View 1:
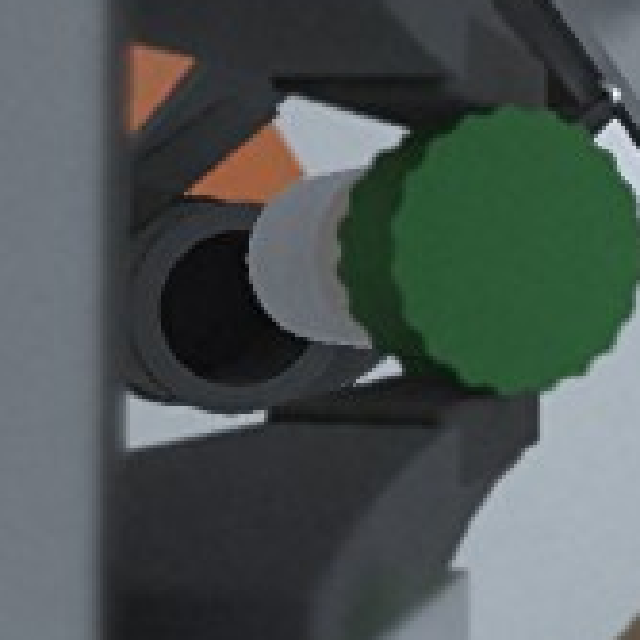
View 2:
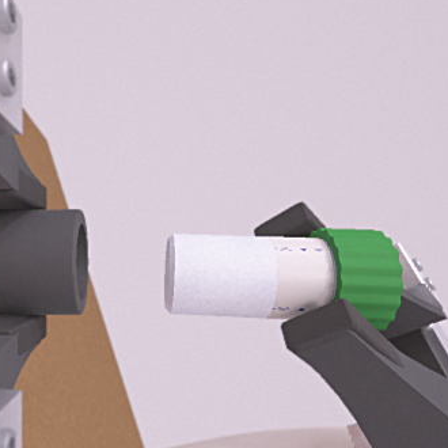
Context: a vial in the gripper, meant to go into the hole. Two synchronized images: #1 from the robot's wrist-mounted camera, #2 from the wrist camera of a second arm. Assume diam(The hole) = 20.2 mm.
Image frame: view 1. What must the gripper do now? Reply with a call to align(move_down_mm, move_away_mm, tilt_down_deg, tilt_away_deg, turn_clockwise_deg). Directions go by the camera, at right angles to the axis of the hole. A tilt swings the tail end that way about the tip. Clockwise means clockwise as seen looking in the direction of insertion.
align(6.8, -2.5, 1, 2, 0)
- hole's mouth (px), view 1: (243, 307)
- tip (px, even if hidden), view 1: (330, 258)
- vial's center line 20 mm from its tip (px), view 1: (400, 255)
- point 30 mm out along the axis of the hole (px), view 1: (331, 320)
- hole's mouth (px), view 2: (82, 262)
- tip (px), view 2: (166, 273)
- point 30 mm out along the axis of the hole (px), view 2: (198, 262)
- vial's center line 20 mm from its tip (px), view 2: (252, 276)
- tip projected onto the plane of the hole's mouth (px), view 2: (78, 273)
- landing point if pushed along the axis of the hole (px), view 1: (268, 256)
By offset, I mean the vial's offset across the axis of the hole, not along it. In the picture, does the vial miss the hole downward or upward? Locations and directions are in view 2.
It misses downward in the picture.
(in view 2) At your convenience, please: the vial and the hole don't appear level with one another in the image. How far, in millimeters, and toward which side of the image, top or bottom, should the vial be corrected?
Toward the top, 2.8 mm
